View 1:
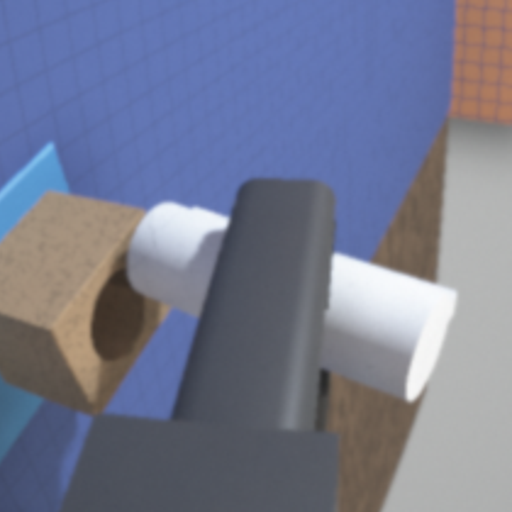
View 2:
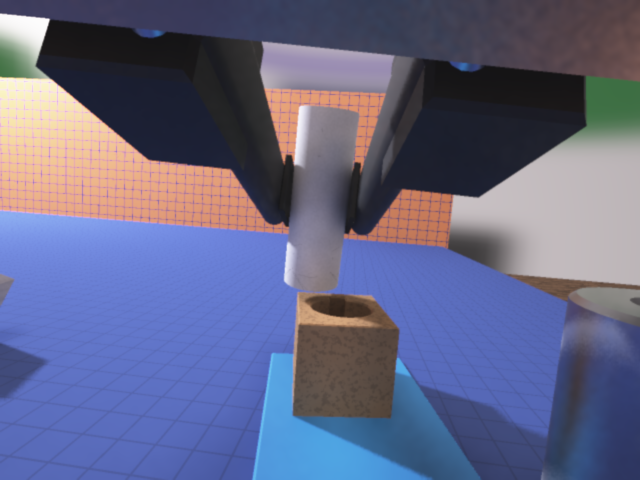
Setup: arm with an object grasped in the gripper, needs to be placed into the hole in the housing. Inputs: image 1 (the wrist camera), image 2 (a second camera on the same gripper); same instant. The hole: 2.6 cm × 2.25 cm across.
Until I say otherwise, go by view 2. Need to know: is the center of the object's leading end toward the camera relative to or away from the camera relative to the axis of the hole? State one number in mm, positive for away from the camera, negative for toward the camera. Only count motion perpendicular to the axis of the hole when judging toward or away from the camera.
11.5

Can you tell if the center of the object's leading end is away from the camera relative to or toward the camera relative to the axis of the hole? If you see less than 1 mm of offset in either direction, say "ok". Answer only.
Away

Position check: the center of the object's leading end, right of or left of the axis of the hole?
Left

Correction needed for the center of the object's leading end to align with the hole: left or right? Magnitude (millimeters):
Right, 12.5 mm

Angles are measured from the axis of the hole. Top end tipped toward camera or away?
toward

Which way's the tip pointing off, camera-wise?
Away from the camera.

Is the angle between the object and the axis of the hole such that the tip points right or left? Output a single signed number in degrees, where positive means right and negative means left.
-2.4

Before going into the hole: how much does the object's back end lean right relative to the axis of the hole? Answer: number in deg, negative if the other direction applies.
2.4

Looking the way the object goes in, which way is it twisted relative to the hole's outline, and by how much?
Clockwise, 6.2°

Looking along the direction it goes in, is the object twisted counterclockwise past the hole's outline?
No.
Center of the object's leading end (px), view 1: [159, 249]
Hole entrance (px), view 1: [121, 315]
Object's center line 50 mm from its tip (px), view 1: [357, 322]
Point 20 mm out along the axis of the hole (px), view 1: [195, 335]
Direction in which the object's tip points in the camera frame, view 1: [-0.88, -0.26, 0.40]
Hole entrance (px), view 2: [341, 307]
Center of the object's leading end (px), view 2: [311, 281]
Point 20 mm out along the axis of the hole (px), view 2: [345, 254]
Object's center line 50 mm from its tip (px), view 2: [324, 154]
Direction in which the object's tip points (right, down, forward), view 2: [-0.11, 0.96, 0.24]
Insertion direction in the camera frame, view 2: [-0.07, 0.99, 0.10]
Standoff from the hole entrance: 6.4 mm
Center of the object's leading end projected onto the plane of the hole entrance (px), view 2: [310, 296]
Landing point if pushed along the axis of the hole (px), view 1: [136, 244]

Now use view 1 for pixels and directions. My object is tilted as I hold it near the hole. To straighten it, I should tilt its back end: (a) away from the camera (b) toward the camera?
a

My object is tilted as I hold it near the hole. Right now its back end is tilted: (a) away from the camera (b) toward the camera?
b

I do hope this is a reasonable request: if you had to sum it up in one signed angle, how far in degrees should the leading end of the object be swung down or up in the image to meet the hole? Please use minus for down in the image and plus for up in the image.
-7.4°
